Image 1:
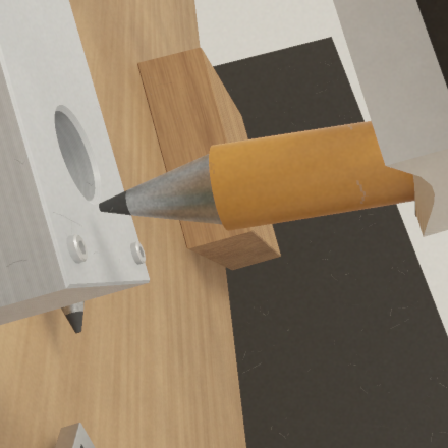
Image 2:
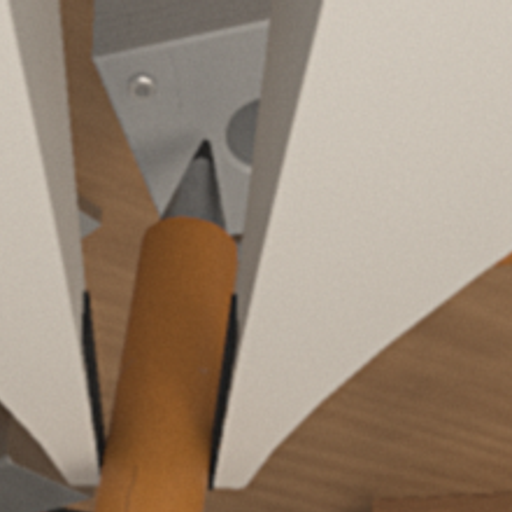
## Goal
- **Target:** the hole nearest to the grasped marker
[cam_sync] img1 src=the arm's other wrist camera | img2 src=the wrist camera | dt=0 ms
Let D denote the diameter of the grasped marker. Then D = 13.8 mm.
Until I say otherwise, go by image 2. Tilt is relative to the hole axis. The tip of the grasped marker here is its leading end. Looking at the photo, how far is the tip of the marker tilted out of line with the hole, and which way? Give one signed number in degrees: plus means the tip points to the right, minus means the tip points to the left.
7.1°
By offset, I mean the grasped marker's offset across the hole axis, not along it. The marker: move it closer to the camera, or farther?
Farther
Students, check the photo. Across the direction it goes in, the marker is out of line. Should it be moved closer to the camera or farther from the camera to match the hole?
Farther
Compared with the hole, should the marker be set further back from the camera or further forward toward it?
Further back
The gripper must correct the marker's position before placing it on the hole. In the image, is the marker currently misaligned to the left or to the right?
To the left
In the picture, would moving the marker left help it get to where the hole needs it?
No
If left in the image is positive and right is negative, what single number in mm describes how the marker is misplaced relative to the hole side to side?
+10.3 mm
